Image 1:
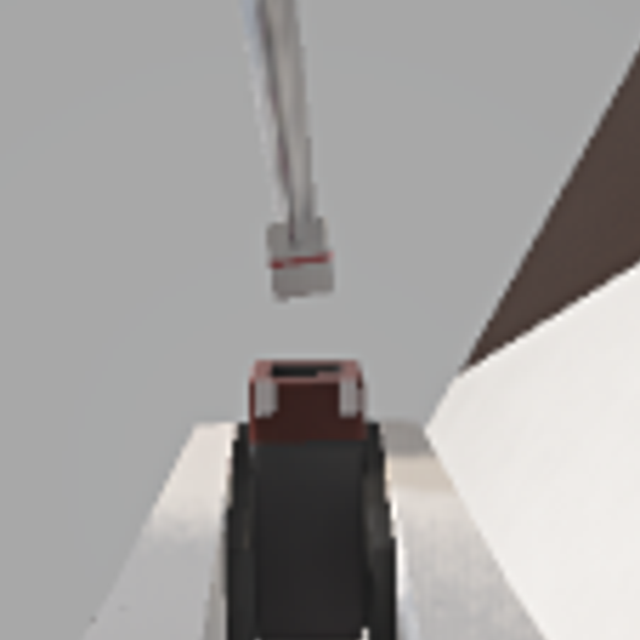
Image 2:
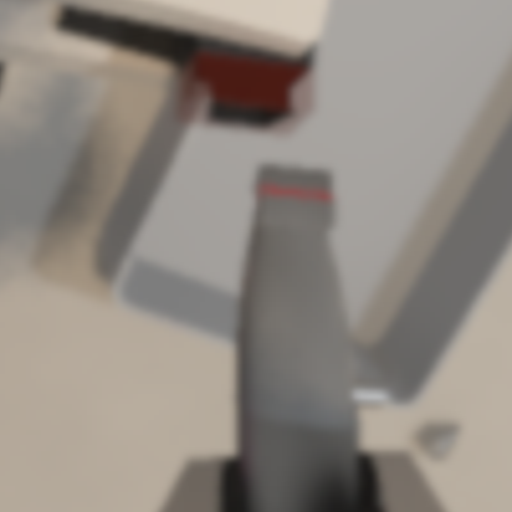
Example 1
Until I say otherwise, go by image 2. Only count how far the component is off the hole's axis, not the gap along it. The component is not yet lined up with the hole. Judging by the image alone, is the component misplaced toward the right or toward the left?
Toward the right
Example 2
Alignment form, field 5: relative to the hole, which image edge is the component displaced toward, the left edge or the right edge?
Right edge
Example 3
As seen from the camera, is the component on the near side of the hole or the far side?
far
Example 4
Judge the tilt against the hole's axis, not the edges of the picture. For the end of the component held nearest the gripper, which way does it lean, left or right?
right
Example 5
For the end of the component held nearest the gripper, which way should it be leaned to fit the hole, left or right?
left
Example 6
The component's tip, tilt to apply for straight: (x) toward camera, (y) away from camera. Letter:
x
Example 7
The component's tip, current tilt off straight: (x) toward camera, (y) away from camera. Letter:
y
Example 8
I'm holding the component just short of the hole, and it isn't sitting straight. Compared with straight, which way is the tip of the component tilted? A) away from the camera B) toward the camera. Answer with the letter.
A
